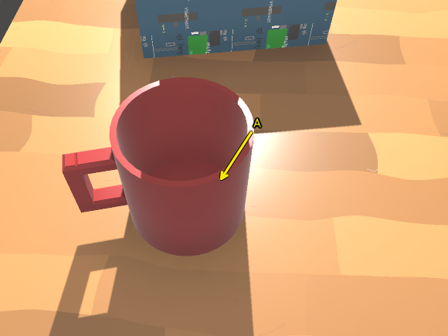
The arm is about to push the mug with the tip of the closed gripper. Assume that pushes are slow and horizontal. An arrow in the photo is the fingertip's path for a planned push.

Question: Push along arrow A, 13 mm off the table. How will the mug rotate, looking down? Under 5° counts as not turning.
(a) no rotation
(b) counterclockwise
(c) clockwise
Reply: c
